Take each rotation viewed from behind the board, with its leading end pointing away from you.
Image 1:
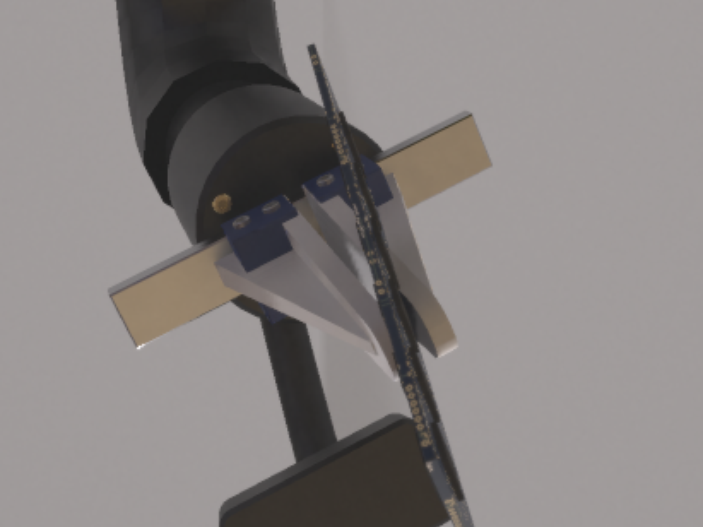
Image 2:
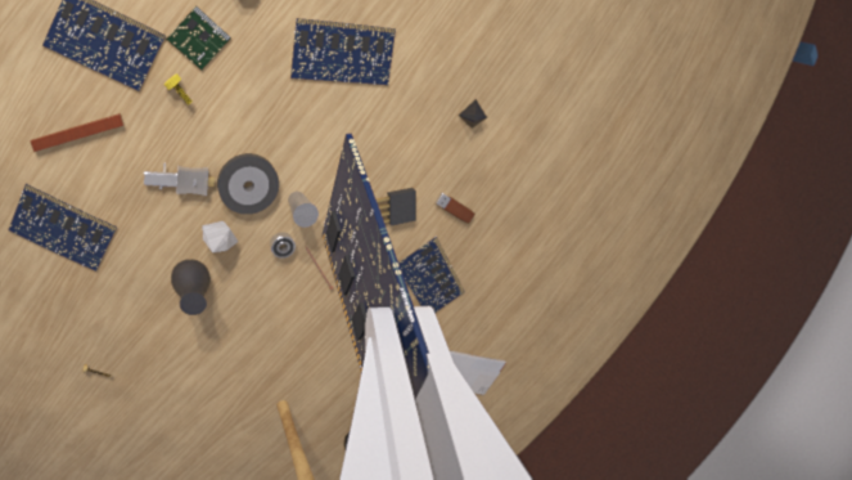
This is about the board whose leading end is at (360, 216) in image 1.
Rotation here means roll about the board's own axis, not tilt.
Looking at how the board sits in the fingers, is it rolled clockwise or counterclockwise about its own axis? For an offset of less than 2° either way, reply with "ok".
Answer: counterclockwise
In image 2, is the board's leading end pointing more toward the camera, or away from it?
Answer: away
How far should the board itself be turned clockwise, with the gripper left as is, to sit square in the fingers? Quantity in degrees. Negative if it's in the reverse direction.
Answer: 13.6
